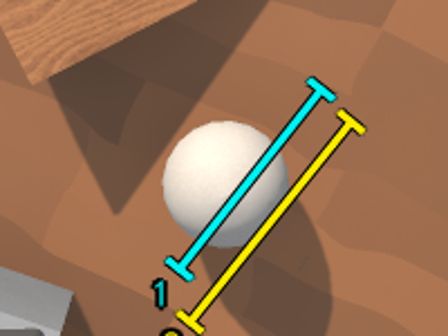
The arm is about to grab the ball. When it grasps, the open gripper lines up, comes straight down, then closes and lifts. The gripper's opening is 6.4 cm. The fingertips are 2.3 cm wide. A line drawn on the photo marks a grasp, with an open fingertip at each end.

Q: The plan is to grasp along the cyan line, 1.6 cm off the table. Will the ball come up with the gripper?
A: Yes.
